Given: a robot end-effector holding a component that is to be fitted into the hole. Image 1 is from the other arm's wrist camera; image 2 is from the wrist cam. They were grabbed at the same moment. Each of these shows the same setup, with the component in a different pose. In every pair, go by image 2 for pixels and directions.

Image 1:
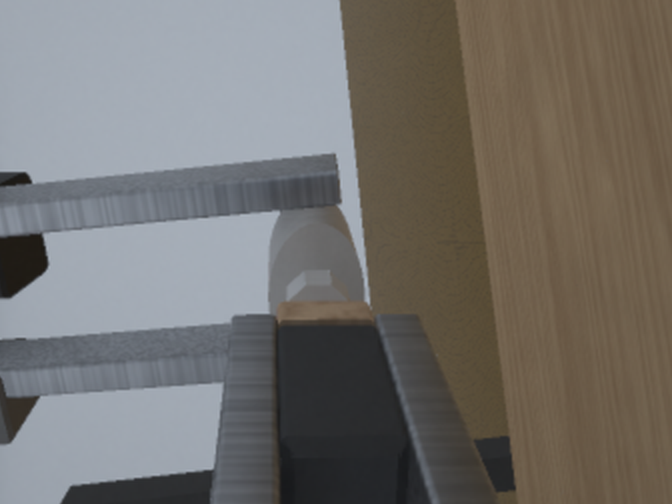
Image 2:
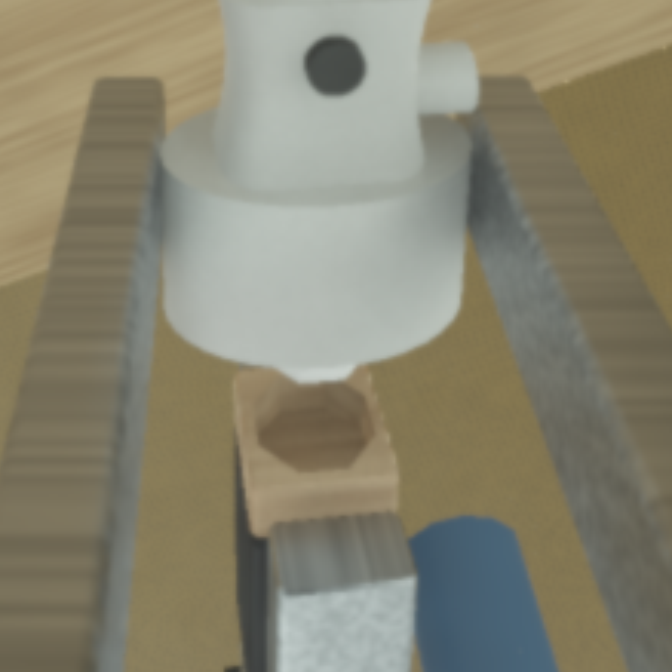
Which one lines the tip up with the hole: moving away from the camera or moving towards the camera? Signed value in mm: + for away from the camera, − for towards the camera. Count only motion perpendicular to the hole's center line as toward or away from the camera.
0

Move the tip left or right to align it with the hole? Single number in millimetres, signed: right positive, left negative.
0

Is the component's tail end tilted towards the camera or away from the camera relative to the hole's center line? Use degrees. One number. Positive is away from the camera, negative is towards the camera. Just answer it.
0.0

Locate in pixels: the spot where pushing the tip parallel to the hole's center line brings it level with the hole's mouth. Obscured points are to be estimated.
[309, 419]

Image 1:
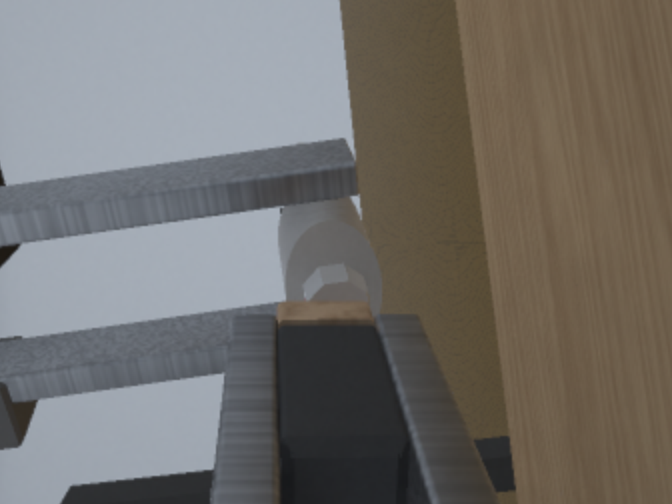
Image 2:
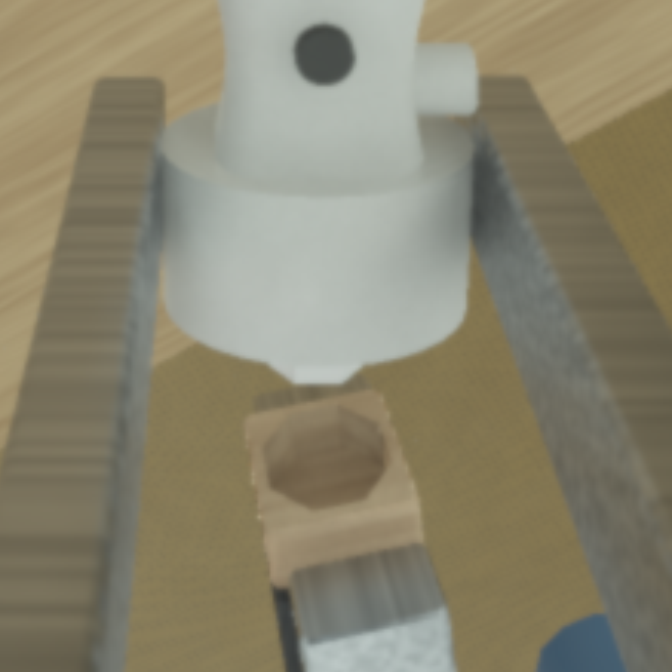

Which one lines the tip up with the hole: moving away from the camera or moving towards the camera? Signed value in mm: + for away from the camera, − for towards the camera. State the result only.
-4

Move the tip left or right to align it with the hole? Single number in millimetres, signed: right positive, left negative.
-1

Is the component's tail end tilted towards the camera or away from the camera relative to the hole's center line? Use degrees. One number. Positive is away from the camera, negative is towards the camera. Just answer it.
-2.9

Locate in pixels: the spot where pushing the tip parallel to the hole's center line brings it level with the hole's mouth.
[325, 425]

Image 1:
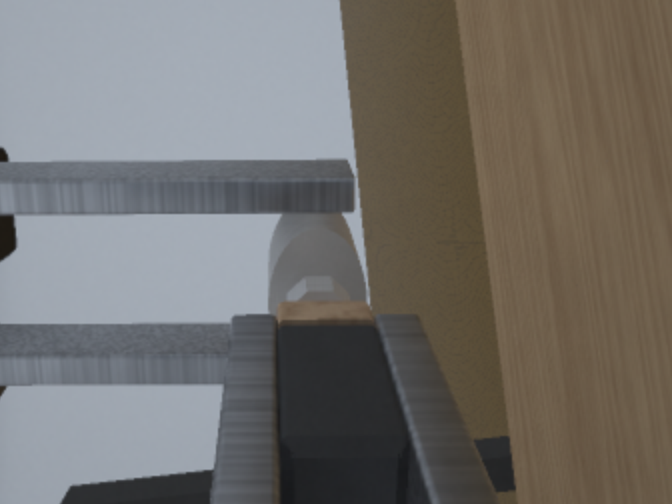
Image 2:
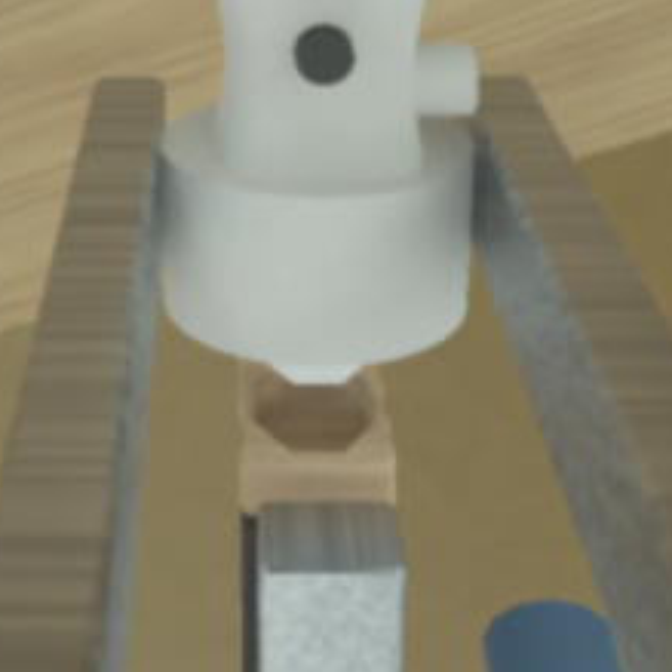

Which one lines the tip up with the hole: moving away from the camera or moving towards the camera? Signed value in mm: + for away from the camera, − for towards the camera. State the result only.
0

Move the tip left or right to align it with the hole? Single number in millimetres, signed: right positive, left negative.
0

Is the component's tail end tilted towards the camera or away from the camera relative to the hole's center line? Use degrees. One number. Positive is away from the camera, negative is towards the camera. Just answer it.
0.0

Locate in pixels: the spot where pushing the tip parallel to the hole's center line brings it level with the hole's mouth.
[312, 402]

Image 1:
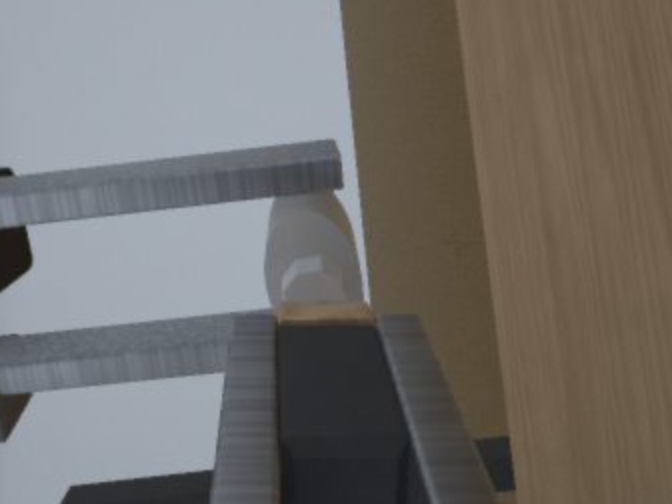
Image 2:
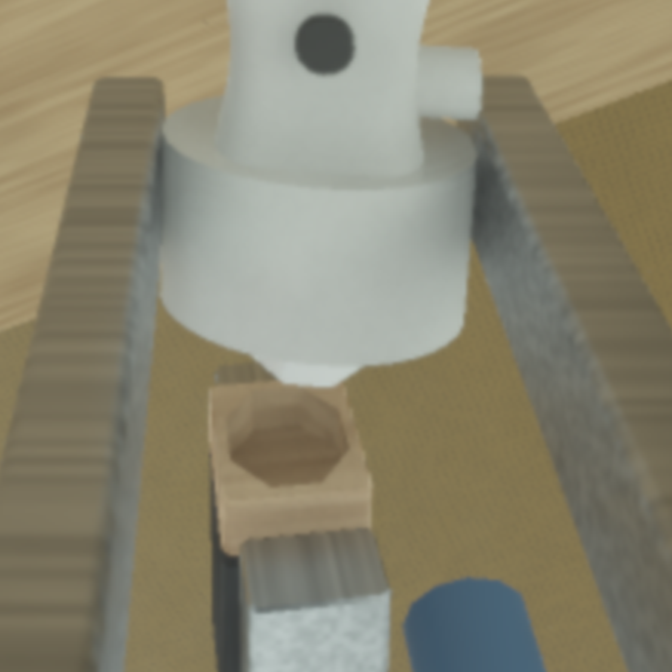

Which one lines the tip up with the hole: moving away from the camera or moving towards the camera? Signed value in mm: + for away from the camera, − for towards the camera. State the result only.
0

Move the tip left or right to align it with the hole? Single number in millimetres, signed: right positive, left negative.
-2

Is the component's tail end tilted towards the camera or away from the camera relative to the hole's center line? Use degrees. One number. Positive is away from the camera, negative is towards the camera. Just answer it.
2.7

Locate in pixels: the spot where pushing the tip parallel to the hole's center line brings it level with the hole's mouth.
[306, 437]

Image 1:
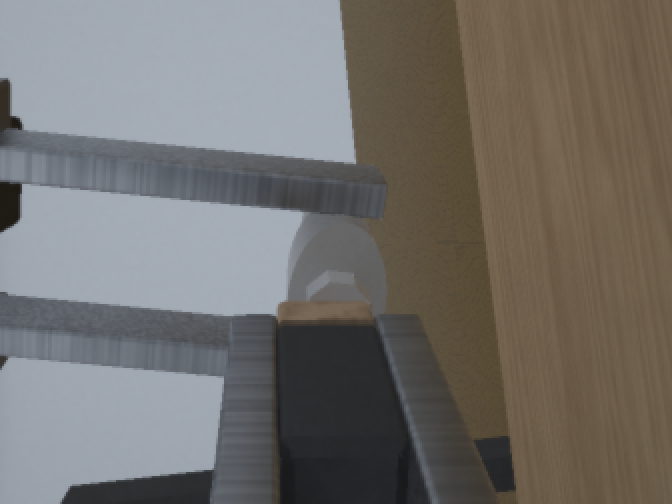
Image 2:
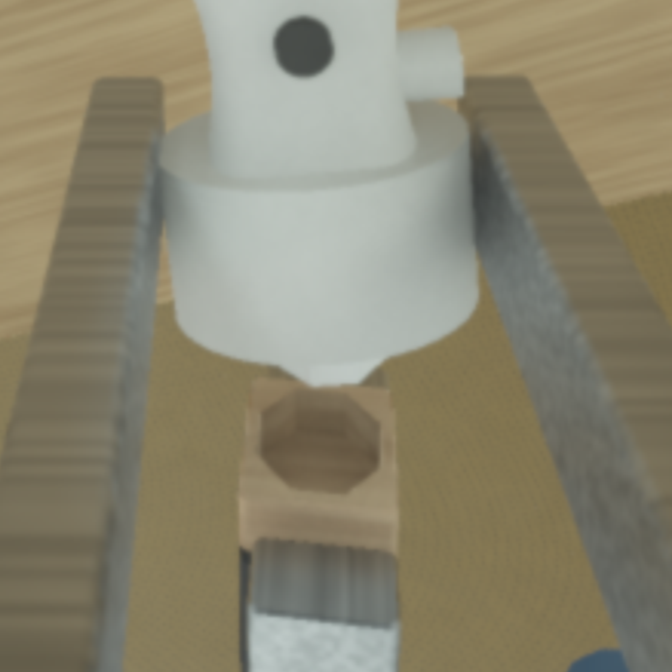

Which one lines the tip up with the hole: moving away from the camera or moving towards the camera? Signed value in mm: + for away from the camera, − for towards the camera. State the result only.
-4

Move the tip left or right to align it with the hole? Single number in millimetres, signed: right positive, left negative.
-1

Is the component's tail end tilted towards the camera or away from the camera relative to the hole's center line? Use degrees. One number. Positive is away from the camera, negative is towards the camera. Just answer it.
1.6

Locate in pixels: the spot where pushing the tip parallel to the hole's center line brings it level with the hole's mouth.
[328, 411]
